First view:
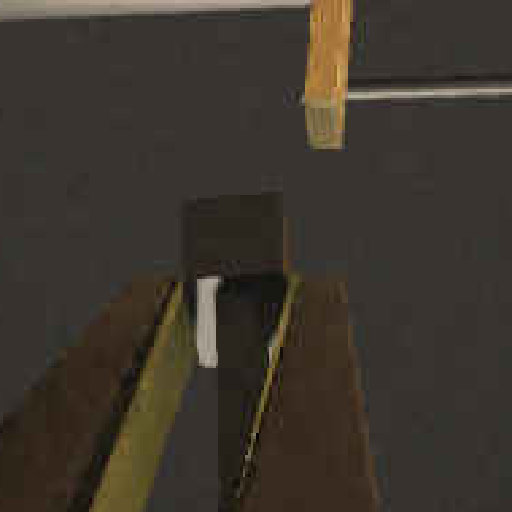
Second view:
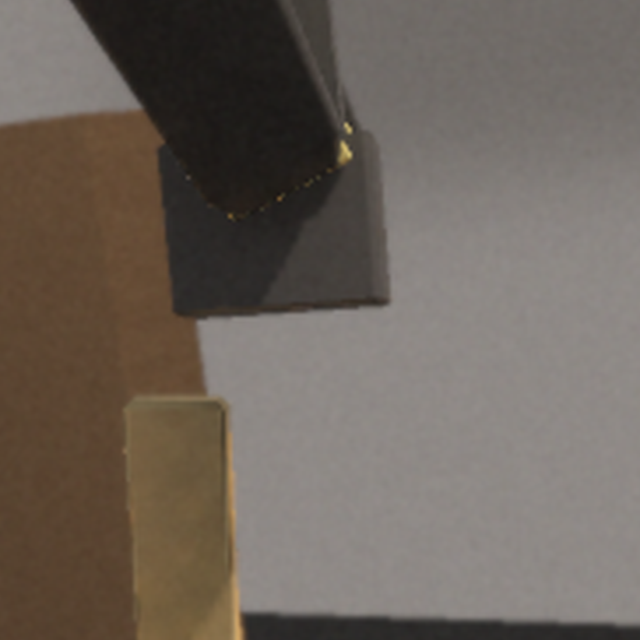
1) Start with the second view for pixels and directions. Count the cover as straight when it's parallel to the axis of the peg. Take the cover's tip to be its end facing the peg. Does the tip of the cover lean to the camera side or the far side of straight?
It leans to the camera side, by 7°.

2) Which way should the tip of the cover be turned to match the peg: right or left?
Left

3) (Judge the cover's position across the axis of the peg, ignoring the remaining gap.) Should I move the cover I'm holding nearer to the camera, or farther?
I should move it farther.

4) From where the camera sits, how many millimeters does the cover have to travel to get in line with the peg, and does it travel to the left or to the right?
7.2 mm, to the left

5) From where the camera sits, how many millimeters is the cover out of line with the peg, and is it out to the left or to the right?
7.2 mm, to the right
